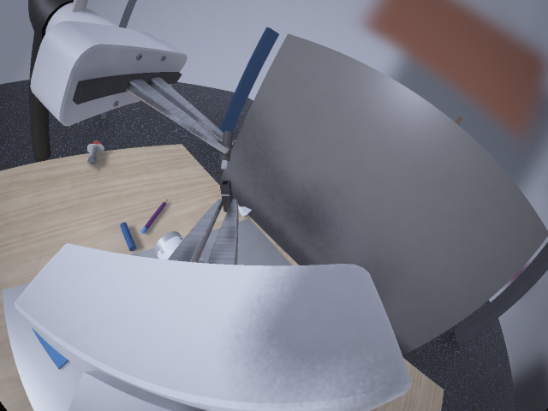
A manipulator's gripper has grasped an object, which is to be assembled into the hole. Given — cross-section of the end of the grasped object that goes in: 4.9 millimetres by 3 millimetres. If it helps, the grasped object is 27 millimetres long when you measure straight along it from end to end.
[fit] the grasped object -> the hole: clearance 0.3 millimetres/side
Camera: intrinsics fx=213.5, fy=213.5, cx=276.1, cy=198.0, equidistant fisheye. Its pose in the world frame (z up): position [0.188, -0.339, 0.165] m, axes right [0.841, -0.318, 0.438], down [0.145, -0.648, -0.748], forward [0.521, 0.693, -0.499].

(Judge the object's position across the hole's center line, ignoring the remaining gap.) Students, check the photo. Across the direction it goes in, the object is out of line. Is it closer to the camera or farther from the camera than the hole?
Farther

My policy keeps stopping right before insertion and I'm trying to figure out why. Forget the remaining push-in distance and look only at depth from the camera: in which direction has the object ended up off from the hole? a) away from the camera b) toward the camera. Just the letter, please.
a

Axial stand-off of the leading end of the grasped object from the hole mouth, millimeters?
8.3 mm

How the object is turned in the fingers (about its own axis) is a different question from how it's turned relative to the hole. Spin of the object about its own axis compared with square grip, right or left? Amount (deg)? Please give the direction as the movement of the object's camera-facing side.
Hard to tell from this view: probably between 5 degrees right and 74 degrees right. I'd look again from closer, or from another side.

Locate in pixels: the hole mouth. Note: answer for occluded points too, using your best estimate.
(225, 182)

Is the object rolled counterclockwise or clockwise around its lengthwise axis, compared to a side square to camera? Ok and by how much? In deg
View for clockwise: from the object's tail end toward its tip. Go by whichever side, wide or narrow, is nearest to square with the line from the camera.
Hard to tell from this view: probably between 5 degrees counterclockwise and 74 degrees counterclockwise. I'd look again from closer, or from another side.

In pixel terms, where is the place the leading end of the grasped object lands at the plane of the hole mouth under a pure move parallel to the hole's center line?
(225, 179)

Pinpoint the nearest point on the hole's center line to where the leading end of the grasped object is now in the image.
(224, 172)

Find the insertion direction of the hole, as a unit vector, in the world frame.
[0.40, -0.19, -0.90]

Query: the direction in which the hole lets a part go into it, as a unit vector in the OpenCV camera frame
[0.00, 0.85, 0.53]

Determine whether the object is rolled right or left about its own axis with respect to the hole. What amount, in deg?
Hard to tell from this view: probably between 30 degrees left and 39 degrees right. A closer look or another angle would help.

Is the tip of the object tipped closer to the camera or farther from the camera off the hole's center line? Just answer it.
closer

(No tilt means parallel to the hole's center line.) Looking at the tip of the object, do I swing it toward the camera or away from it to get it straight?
Away

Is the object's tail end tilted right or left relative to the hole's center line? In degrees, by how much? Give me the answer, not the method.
13 degrees right

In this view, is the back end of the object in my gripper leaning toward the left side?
No

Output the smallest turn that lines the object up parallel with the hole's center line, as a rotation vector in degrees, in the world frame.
[22, -15, 13]

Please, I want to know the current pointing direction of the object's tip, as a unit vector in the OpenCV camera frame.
[-0.10, 0.99, 0.04]

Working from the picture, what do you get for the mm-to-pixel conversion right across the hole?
1.4

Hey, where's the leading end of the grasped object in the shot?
(223, 169)

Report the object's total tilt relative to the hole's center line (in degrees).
30
